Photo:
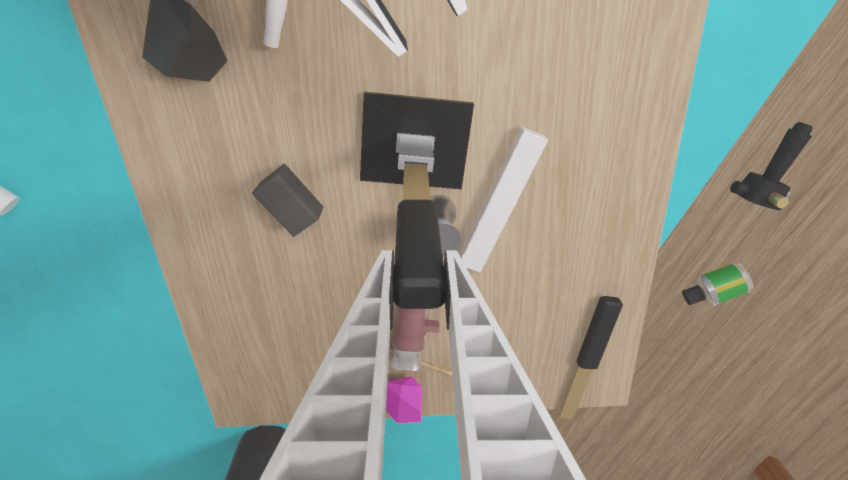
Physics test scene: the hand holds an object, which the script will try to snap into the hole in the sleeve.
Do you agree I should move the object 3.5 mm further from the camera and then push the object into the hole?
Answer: Not yet. Roll the object 5° clockwise, as seen from its rear end. Then make that move, and slide it straight in.
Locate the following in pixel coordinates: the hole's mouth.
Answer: [415, 163]
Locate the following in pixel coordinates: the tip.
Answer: [415, 164]
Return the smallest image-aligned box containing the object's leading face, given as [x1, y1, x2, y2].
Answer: [405, 163, 426, 164]
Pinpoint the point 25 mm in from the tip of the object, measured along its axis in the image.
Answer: [416, 179]
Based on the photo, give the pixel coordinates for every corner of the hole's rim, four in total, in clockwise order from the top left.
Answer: [404, 161], [427, 163], [427, 166], [403, 164]
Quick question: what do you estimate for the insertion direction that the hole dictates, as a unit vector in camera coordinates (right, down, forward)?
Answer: [-0.03, -0.46, 0.89]
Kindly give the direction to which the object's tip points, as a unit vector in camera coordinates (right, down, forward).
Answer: [-0.03, -0.46, 0.89]
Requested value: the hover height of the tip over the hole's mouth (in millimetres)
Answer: 10.9
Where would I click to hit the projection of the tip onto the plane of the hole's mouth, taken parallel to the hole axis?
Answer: [415, 158]
